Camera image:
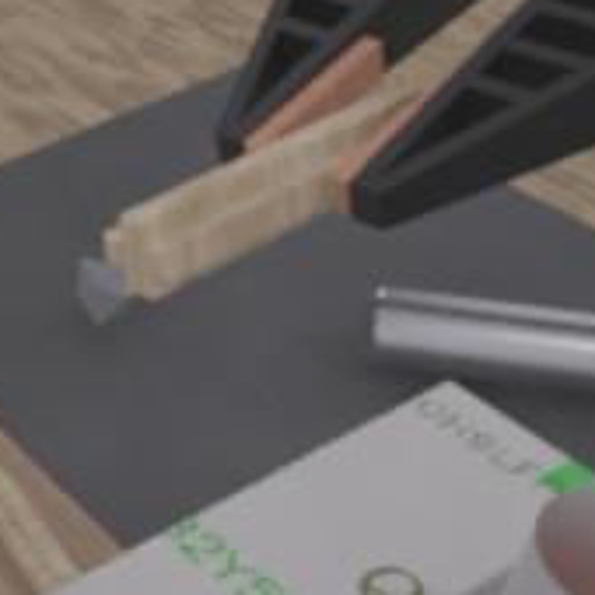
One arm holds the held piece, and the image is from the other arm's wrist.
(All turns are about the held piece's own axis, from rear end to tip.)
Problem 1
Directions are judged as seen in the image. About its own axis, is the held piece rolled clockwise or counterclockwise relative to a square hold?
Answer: Counterclockwise
